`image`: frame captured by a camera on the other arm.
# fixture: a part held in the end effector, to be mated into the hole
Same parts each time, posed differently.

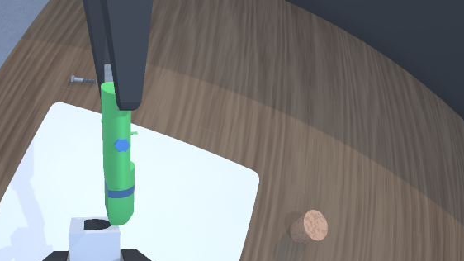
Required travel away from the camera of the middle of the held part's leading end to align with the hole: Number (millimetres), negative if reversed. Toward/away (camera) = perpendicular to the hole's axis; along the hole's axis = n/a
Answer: +0.3
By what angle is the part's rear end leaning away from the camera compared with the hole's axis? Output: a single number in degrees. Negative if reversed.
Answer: -15
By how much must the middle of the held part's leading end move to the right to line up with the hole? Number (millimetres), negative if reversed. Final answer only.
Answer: -9.1
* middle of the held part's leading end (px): (116, 218)

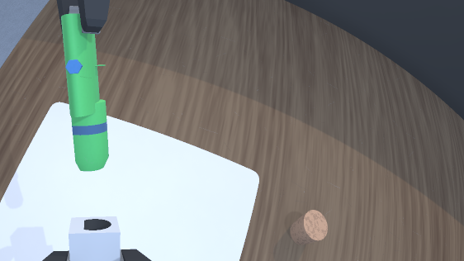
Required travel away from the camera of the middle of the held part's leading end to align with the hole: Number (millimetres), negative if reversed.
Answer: +9.3
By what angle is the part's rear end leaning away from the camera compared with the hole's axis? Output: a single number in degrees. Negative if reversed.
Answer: -9
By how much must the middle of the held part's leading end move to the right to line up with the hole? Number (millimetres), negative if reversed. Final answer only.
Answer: +0.8
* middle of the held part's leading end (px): (90, 166)

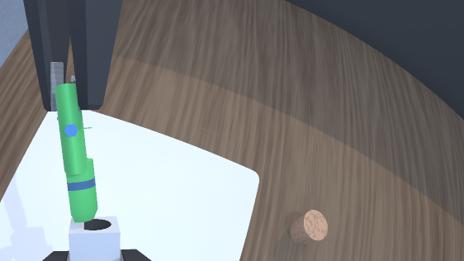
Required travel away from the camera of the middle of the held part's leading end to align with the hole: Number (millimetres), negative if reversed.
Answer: +0.1
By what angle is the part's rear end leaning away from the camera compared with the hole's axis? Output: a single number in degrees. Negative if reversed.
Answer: 0
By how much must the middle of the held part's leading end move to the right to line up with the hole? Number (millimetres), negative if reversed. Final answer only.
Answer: +4.9
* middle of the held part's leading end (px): (81, 218)

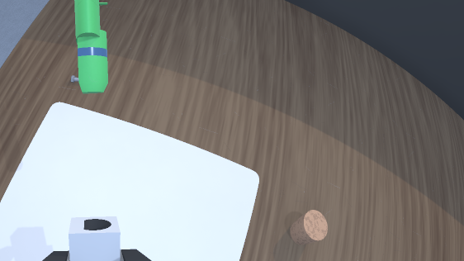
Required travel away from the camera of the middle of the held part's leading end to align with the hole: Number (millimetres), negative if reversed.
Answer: 0.0
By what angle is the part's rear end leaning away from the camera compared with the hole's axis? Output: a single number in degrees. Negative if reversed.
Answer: 0
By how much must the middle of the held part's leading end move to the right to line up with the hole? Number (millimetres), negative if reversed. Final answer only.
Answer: 0.0
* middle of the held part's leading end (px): (90, 92)

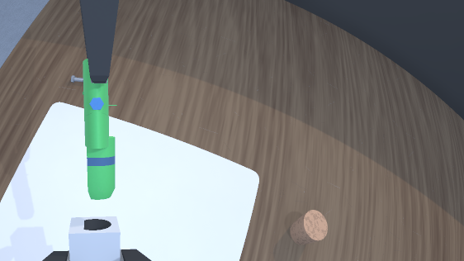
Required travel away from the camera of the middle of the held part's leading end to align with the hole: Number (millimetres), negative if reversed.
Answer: -0.2
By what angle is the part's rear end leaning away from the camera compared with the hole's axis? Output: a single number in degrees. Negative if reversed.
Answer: 0
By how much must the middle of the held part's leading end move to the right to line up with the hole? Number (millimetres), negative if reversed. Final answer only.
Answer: -1.9
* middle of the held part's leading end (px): (98, 196)

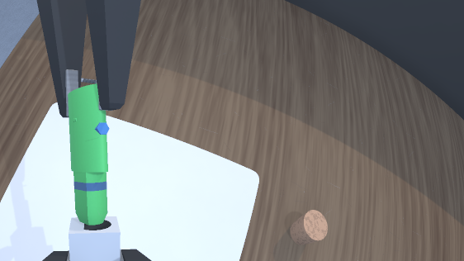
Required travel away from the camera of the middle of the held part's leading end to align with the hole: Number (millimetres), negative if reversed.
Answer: +2.4
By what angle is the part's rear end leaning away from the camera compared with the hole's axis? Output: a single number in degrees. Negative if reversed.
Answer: +7
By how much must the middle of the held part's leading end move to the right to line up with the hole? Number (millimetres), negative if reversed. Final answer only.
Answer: +1.4
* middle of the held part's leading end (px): (90, 222)

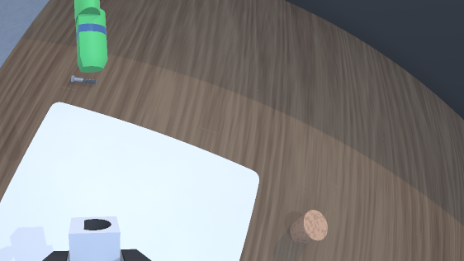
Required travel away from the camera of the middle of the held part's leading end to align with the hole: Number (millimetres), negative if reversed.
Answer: -0.1
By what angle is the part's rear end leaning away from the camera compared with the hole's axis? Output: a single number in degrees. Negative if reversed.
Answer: +6
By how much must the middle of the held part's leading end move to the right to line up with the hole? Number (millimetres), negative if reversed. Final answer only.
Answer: -0.1
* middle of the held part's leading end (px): (89, 69)

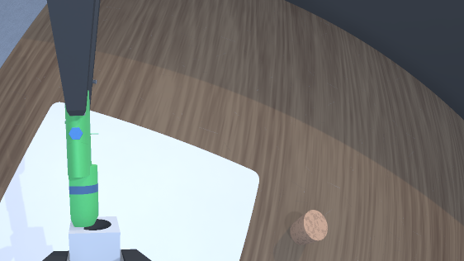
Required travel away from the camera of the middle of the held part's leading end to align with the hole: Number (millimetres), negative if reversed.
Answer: +1.0
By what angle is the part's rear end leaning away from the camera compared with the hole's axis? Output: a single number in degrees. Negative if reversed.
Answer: +3
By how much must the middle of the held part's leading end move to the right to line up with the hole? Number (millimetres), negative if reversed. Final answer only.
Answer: +5.0
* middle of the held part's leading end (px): (81, 223)
